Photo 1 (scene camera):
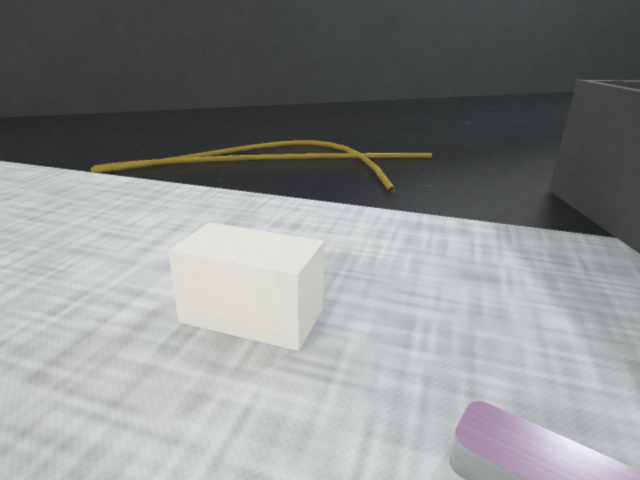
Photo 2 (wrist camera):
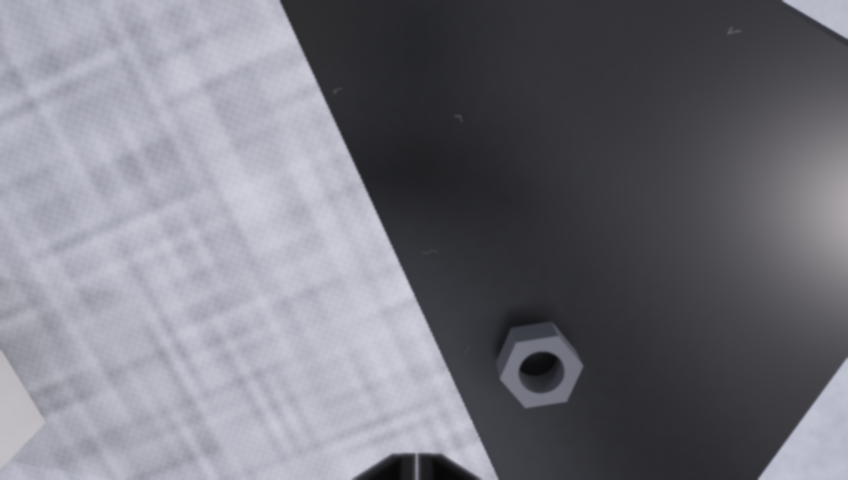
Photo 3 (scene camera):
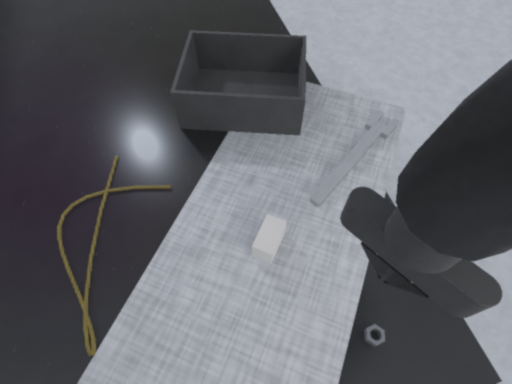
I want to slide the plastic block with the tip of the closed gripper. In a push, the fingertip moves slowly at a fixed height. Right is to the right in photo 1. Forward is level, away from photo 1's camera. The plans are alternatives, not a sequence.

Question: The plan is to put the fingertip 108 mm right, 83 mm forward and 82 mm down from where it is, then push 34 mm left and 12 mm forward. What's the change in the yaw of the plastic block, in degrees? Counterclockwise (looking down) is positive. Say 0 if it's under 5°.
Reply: -20

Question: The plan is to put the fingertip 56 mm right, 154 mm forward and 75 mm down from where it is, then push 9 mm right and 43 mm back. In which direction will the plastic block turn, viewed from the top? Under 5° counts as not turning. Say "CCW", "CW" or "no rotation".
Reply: CCW
